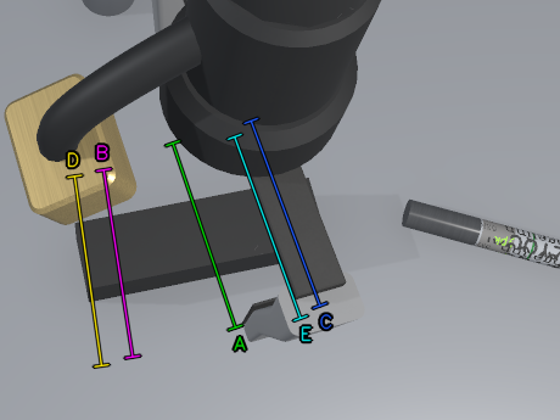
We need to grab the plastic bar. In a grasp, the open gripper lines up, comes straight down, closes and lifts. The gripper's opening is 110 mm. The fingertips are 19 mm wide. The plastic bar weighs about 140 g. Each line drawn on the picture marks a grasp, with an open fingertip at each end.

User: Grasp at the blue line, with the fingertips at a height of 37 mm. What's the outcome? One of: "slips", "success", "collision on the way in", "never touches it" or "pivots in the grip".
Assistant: never touches it
